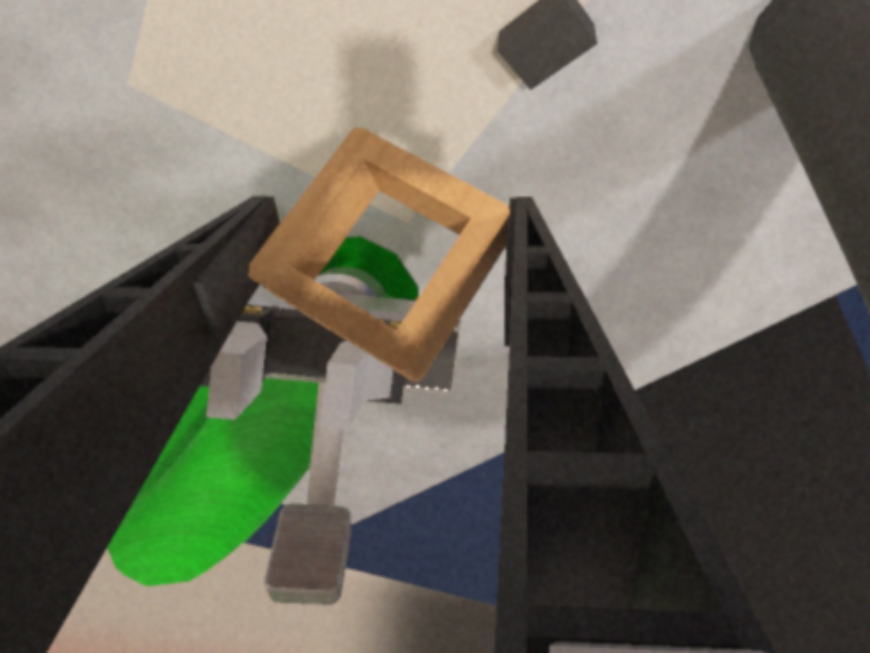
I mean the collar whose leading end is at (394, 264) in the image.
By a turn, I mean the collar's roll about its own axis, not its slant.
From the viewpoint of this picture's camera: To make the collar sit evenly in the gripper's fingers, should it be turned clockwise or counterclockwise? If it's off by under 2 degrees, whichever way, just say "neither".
counterclockwise
